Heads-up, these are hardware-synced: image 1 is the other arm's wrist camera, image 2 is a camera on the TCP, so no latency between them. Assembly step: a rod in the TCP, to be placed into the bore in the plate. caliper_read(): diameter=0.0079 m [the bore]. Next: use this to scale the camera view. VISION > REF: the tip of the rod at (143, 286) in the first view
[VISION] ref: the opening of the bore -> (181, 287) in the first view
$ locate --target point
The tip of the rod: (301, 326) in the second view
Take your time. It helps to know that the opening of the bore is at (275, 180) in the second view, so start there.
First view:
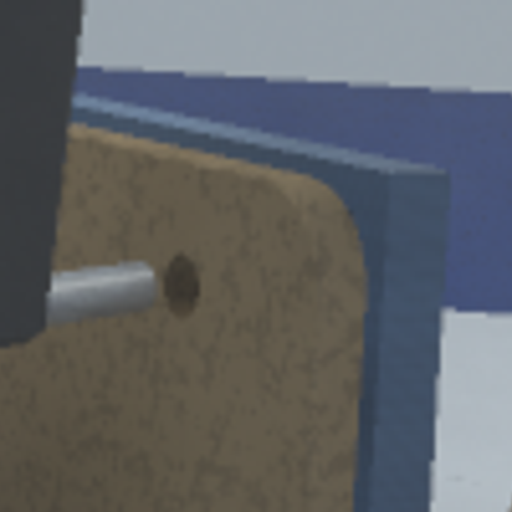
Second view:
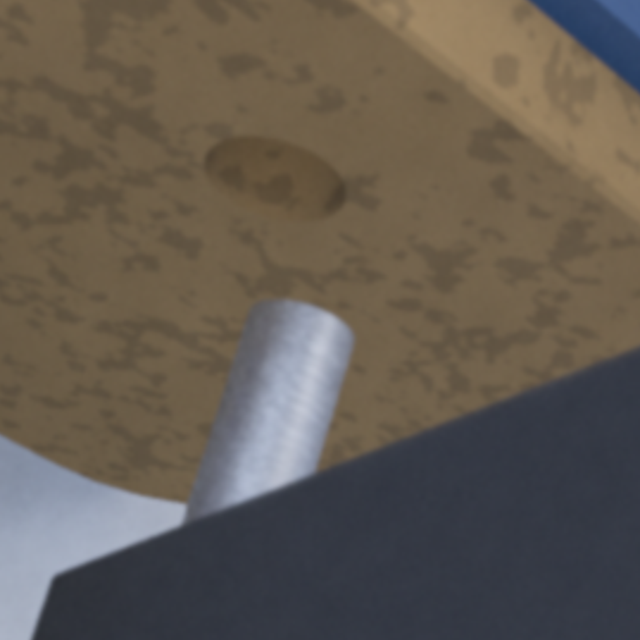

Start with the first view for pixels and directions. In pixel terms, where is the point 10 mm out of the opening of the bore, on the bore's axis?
(108, 291)
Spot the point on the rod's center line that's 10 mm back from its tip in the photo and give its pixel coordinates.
(67, 297)
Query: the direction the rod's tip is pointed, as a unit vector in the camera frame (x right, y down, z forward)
[0.79, -0.03, 0.62]
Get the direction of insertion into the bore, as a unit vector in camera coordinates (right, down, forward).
[0.79, 0.06, 0.62]
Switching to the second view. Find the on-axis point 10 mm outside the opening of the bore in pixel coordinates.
(230, 343)
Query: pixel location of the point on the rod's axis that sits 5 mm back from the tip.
(275, 411)
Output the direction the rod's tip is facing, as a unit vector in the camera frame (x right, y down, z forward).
[0.28, -0.93, 0.26]
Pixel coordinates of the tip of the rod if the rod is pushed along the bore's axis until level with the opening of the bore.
(333, 206)
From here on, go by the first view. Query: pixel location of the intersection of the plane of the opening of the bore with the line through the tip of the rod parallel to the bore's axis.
(197, 283)
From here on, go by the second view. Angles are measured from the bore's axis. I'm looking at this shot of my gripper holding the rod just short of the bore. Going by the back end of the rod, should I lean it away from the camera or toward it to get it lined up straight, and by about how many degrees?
Toward the camera, 4°
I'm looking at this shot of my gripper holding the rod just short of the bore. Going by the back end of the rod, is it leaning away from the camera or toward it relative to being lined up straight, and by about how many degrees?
Away from the camera, 4°
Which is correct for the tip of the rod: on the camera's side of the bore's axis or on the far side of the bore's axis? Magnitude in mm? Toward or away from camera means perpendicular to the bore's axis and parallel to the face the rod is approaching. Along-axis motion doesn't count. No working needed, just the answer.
far side, 1.0 mm
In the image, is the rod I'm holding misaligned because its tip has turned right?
Yes
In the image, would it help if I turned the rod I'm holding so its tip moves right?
No
